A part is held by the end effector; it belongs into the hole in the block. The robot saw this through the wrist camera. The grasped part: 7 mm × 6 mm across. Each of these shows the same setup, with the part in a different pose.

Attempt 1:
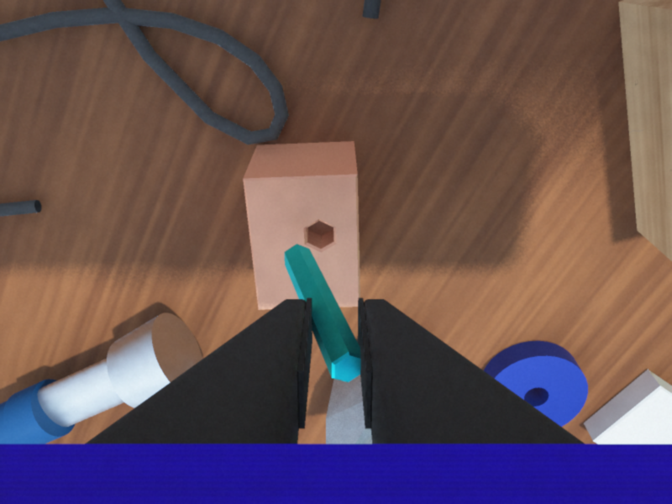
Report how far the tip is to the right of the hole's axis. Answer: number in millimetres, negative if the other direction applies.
-5.2
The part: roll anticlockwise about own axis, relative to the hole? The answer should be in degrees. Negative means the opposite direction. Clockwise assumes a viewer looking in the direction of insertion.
-2
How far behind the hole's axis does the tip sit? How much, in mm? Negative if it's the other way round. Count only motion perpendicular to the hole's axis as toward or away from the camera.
1.5
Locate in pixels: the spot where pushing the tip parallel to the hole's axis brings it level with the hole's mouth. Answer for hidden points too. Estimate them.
[298, 239]

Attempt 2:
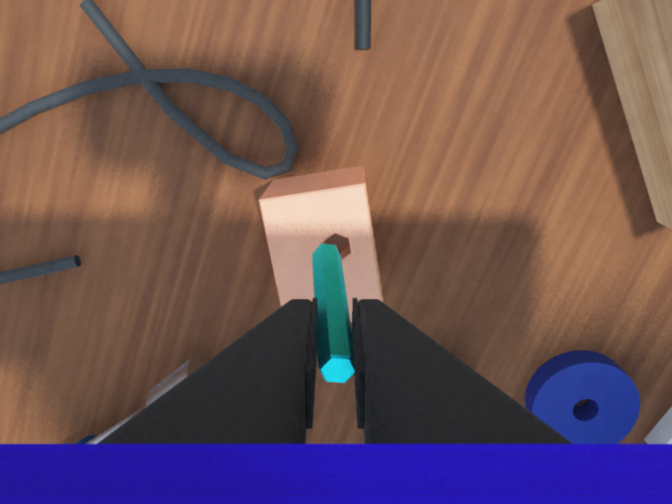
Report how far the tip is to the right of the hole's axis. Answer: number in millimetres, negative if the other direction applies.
-2.4
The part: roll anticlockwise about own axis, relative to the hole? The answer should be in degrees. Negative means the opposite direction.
12
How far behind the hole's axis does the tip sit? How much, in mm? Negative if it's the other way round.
-1.9
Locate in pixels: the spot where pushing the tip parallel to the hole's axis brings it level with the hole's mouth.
[328, 240]

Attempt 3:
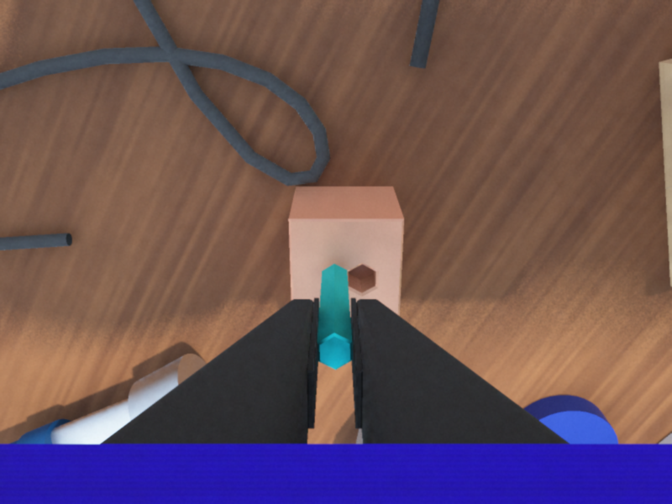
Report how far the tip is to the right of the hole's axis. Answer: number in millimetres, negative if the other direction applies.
-6.6
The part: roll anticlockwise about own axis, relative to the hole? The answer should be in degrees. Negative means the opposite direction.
2
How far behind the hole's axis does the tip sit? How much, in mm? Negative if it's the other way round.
-2.0
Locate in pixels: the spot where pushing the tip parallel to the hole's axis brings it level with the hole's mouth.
[334, 273]

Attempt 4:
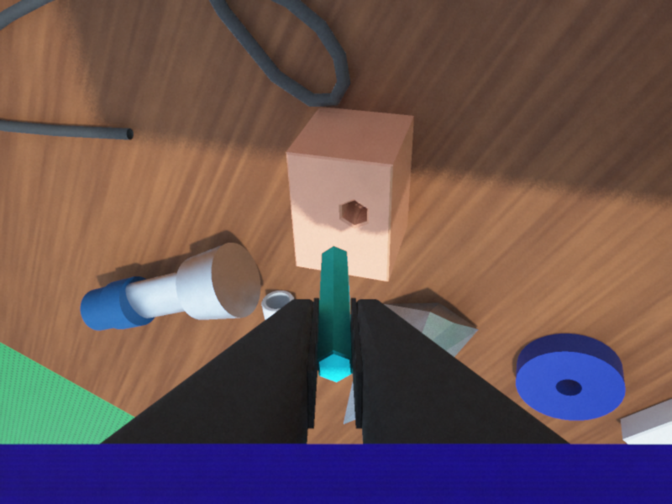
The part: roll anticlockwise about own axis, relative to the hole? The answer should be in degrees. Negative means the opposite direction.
5
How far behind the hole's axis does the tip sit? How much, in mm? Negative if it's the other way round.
1.2
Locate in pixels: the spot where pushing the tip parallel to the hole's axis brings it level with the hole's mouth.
[353, 218]

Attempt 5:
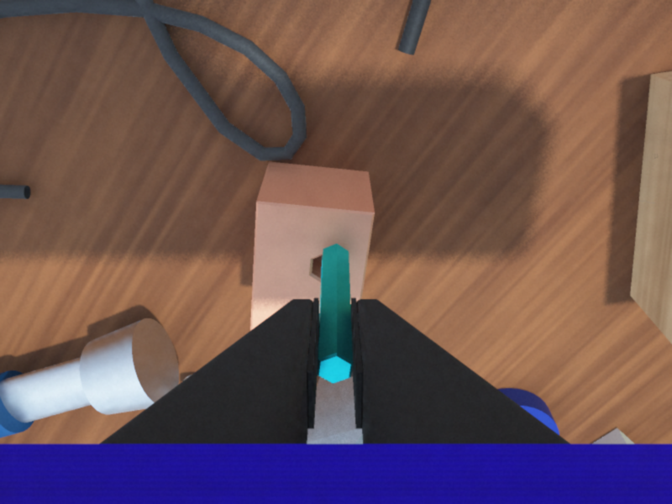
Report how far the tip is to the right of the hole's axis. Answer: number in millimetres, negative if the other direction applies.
2.1
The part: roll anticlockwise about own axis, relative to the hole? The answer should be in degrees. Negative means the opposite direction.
0
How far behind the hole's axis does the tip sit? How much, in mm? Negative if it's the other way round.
-3.9
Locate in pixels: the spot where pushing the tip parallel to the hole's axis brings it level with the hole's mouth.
[335, 254]

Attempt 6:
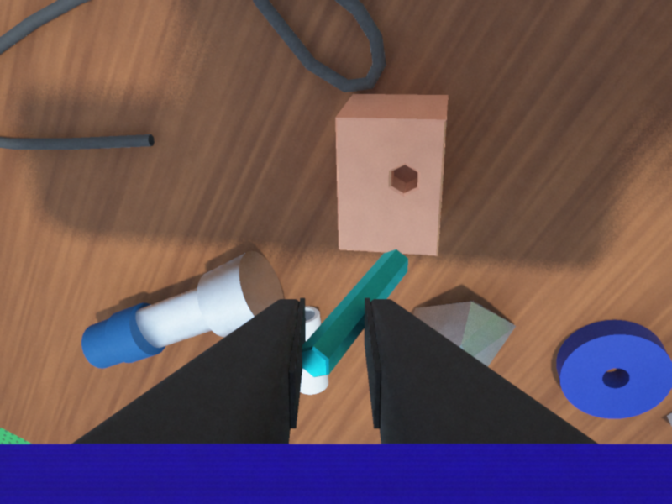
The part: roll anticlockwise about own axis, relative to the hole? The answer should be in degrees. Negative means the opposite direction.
-1
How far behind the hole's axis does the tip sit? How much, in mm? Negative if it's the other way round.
12.3
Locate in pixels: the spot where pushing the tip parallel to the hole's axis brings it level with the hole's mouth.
[403, 225]

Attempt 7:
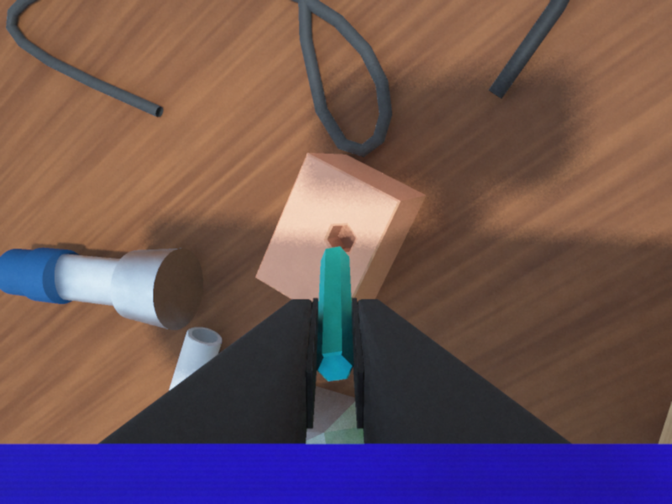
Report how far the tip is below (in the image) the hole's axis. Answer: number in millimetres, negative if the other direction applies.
3.9
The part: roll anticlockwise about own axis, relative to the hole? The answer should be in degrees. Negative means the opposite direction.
2
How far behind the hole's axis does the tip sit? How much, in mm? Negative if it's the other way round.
-0.7
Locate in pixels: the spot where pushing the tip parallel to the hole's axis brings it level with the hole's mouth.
[348, 252]

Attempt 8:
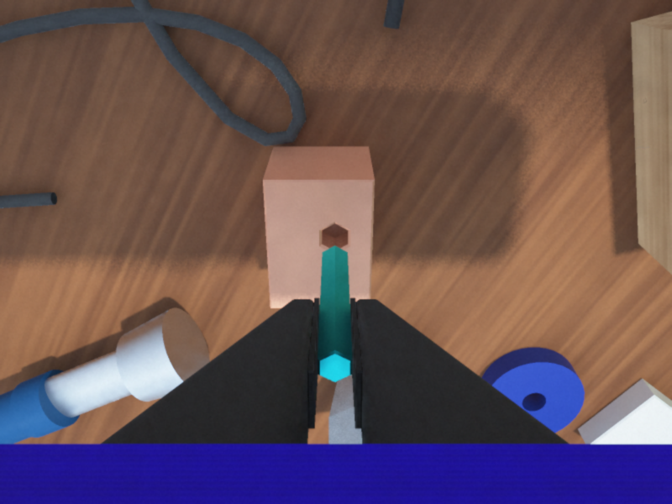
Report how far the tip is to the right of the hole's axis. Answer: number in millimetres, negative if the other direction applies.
0.0
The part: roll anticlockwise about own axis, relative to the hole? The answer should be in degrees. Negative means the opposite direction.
0
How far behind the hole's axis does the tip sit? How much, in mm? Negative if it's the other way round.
0.0
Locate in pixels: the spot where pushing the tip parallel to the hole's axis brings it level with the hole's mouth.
[334, 238]
